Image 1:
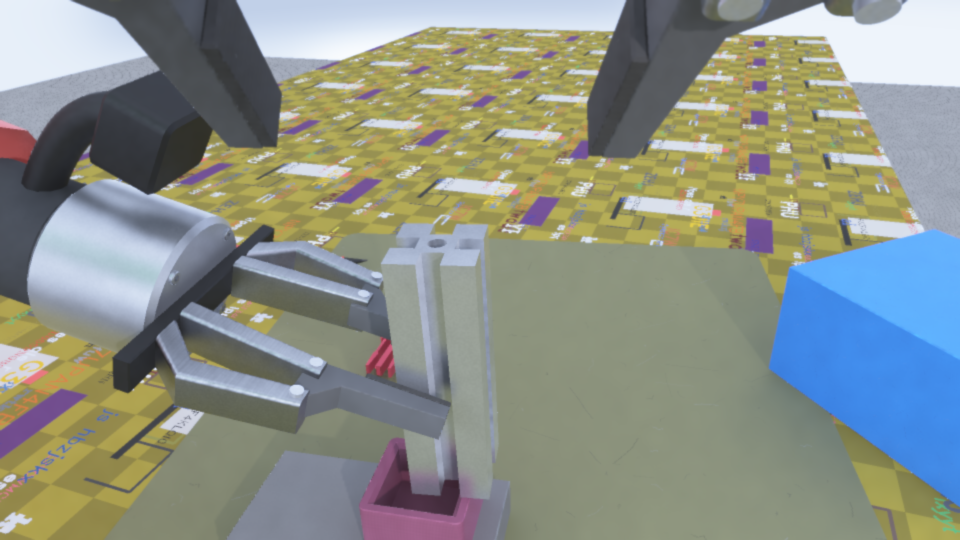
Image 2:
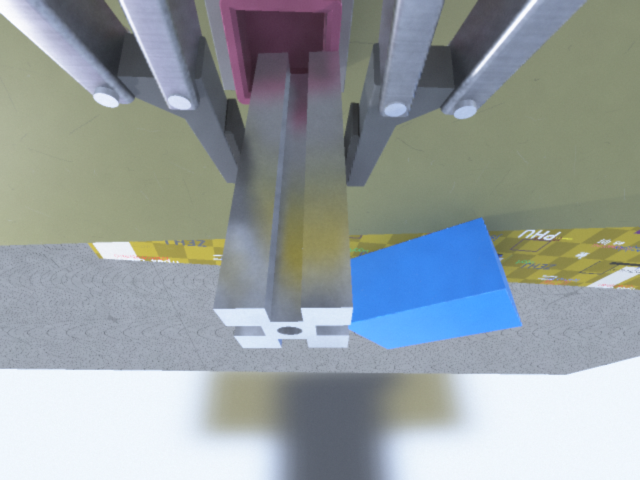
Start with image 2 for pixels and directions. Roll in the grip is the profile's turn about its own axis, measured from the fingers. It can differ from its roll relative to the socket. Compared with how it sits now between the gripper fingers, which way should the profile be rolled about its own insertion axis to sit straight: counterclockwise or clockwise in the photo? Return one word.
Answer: clockwise
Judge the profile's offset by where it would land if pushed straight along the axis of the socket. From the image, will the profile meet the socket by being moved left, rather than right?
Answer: Yes
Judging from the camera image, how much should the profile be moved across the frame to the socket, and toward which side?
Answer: 7 mm toward the left
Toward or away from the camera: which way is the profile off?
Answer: Away from the camera
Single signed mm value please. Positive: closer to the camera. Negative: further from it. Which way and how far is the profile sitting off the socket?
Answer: -12
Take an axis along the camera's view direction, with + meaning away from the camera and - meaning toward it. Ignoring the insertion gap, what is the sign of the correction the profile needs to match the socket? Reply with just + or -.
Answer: -
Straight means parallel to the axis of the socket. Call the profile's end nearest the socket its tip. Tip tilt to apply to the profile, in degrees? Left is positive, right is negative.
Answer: +2°
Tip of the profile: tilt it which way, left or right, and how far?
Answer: 2° to the left
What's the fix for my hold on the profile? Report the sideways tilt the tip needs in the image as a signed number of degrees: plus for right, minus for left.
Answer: -2°
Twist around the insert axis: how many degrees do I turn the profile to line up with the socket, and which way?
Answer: 4°, clockwise
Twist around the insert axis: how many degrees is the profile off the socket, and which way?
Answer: 4°, counterclockwise
